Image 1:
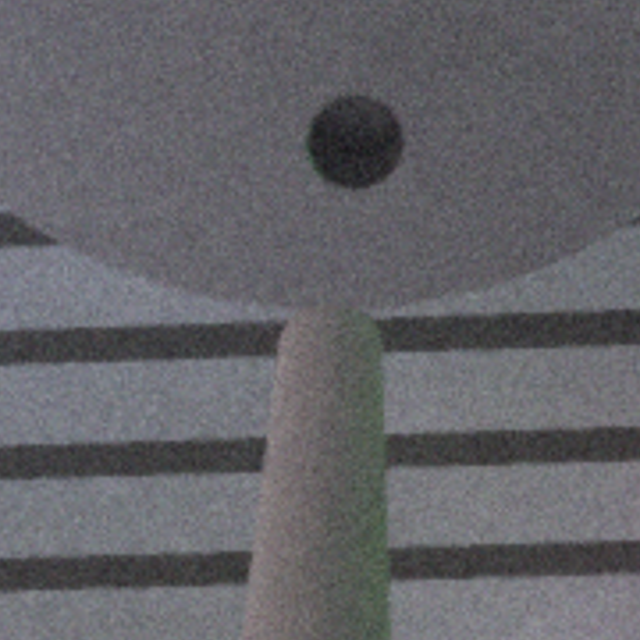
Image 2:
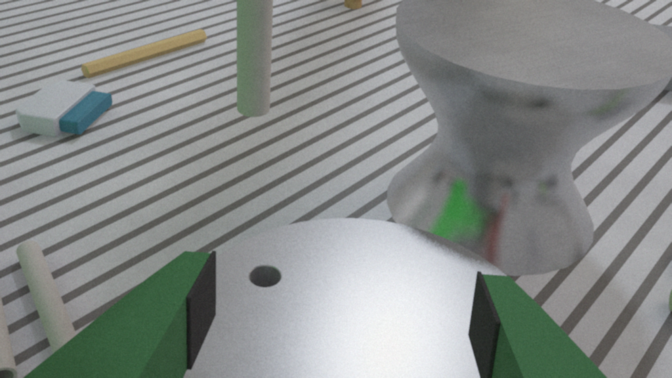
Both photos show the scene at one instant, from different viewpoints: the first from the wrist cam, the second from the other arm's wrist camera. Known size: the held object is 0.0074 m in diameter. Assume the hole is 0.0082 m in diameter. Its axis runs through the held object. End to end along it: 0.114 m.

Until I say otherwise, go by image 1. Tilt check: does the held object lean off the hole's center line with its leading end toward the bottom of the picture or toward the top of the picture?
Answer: Down

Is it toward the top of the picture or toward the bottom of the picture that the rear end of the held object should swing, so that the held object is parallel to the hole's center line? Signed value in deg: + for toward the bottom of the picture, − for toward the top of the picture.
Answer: 2

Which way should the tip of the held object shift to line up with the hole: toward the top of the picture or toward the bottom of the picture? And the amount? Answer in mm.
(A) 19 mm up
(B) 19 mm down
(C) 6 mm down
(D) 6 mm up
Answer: D

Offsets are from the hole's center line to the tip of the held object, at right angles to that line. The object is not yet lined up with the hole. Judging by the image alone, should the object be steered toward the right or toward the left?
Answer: Toward the right

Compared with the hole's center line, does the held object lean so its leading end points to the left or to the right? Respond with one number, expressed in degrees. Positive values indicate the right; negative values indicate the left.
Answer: -1

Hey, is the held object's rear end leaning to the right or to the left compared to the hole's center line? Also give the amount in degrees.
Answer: Right, 1°
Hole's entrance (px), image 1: [356, 143]
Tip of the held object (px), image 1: [330, 352]
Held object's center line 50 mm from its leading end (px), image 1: [319, 570]
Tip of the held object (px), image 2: [253, 108]
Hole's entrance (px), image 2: [265, 275]
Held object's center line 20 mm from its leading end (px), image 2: [254, 24]
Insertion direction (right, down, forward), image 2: [-0.07, 0.82, 0.57]
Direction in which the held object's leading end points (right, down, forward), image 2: [-0.09, 0.80, 0.60]
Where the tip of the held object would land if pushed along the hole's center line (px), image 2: [254, 263]
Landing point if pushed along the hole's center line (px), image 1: [344, 206]
